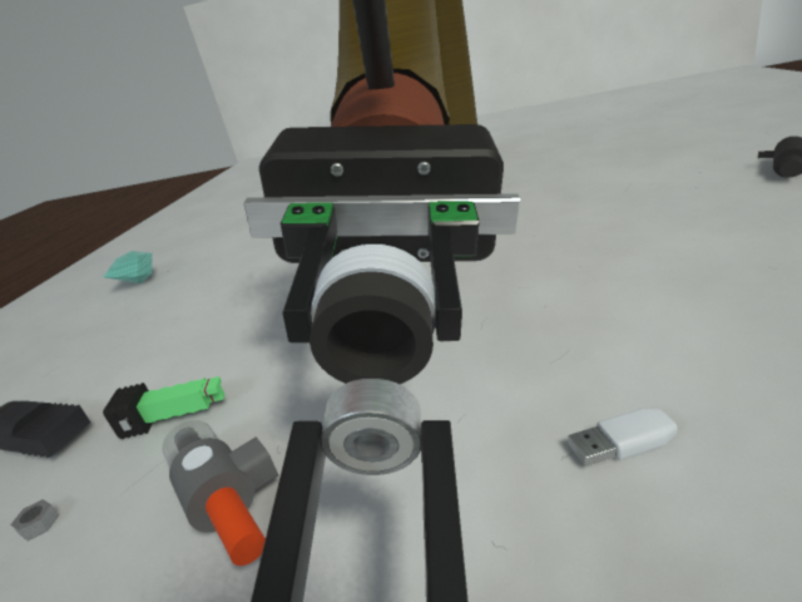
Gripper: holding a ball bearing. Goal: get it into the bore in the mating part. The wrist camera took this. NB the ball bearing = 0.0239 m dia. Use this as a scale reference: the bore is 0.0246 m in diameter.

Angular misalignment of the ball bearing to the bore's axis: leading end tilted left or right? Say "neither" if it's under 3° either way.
neither
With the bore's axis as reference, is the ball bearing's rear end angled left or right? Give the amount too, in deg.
0°
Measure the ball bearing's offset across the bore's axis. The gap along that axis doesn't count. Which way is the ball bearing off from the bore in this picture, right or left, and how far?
Right, 1.8 mm
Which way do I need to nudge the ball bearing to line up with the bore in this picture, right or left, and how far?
Left, 1.8 mm
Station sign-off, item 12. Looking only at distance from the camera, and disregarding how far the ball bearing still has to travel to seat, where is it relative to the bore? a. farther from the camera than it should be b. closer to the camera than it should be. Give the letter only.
a
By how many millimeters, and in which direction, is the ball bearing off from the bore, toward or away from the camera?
5.9 mm away from the camera
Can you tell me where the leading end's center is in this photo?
[373, 412]
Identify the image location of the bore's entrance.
[371, 345]
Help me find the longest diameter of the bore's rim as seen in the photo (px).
89
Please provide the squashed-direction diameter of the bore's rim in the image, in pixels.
67
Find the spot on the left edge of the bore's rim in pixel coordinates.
[327, 342]
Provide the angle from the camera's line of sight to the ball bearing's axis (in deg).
49
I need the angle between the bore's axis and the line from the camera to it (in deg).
42
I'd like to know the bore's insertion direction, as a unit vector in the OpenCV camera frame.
[0.01, -0.59, 0.81]
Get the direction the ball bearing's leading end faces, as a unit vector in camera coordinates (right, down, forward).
[0.01, -0.59, 0.81]
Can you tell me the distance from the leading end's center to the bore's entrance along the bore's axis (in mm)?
18.4
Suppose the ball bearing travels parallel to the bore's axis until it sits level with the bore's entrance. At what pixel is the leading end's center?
[376, 361]
